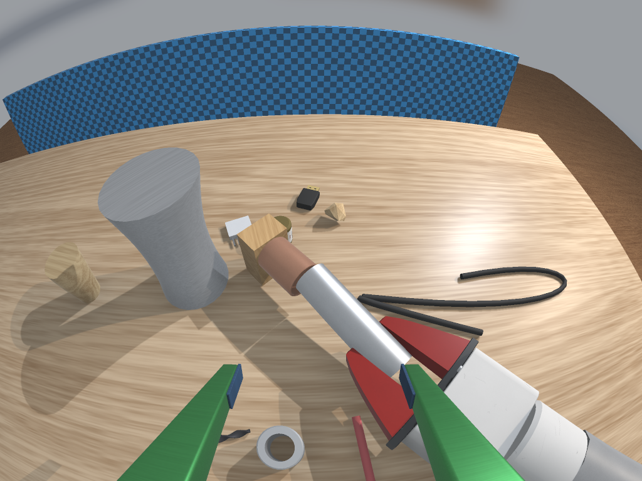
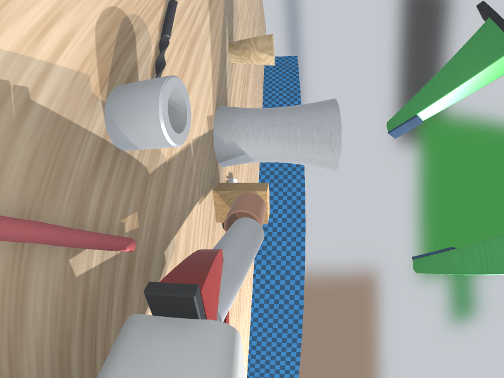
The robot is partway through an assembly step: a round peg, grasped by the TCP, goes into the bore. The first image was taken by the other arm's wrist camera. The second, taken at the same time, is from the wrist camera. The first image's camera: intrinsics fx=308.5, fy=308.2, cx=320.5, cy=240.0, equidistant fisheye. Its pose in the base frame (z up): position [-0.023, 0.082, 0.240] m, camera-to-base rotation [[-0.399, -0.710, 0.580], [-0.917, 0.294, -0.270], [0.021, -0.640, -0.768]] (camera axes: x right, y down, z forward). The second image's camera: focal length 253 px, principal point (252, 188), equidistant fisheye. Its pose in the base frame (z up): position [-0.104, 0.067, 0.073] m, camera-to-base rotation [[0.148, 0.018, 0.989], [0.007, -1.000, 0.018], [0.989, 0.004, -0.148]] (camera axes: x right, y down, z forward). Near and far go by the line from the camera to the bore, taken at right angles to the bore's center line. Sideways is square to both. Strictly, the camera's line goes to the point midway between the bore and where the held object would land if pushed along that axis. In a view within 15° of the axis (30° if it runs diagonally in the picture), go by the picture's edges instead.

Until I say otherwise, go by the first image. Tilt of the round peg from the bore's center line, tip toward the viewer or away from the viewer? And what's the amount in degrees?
toward, 5 deg

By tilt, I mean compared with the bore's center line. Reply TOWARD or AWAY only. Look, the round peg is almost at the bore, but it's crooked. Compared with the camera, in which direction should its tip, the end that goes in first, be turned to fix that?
AWAY

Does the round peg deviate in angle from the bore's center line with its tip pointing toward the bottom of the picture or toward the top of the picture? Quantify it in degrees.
up, 6 deg

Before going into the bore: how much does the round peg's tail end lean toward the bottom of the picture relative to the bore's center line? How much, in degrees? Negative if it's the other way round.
+6

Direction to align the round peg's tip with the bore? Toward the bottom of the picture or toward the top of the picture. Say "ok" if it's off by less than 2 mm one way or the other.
down

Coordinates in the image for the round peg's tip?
(310, 276)

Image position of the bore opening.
(304, 281)

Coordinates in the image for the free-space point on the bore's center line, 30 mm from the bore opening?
(332, 305)

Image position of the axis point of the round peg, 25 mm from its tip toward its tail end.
(331, 299)

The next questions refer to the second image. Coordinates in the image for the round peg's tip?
(247, 233)

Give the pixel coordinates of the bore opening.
(242, 227)

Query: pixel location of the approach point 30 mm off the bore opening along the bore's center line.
(235, 247)

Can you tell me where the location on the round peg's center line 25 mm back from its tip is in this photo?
(238, 248)

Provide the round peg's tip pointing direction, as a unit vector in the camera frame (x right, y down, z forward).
[0.26, -0.28, 0.92]

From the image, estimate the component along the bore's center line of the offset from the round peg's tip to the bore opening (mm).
2.0 mm

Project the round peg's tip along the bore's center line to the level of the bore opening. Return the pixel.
(247, 232)

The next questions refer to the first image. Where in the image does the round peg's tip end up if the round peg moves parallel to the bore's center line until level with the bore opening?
(308, 275)
